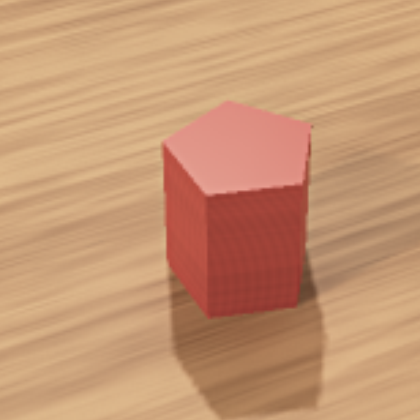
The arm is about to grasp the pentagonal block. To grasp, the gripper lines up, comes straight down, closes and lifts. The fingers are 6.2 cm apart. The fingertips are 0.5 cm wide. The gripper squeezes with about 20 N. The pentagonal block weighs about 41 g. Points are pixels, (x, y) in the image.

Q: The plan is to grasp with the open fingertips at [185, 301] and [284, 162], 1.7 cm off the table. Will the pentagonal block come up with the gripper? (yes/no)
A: yes
